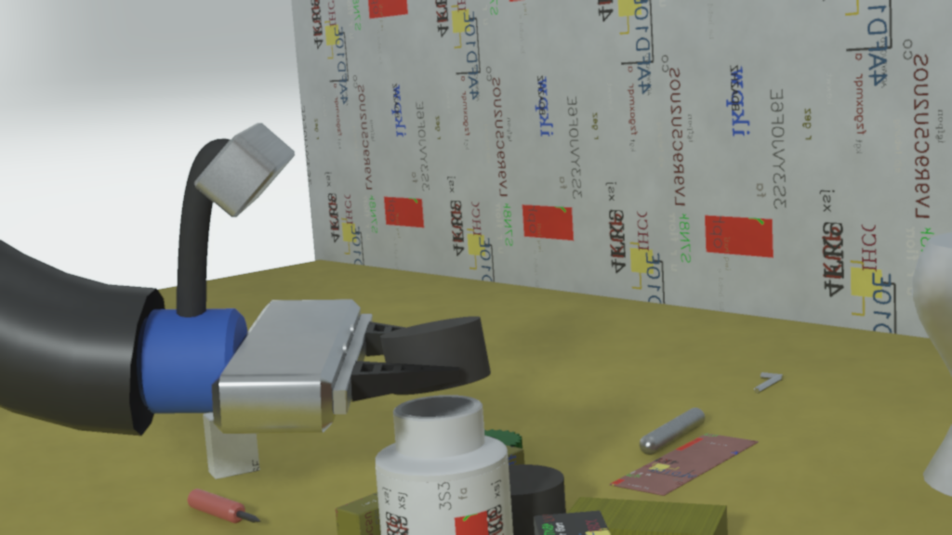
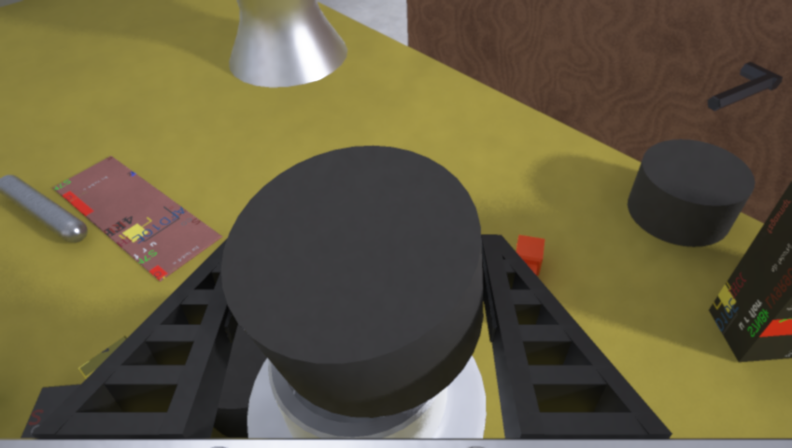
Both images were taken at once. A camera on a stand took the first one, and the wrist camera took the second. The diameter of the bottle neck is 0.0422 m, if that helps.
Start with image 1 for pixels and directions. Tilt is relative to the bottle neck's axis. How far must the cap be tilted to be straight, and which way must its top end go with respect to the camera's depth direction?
6 degrees, top end toward the camera

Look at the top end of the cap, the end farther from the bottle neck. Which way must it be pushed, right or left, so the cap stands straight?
Right

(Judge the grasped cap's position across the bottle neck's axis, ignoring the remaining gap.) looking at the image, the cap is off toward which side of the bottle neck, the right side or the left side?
the right side

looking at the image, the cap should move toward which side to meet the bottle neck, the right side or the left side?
the left side

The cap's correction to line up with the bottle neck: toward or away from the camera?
Away

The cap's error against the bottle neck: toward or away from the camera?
Toward

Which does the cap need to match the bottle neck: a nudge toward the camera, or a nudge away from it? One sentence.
It needs a nudge away from the camera.
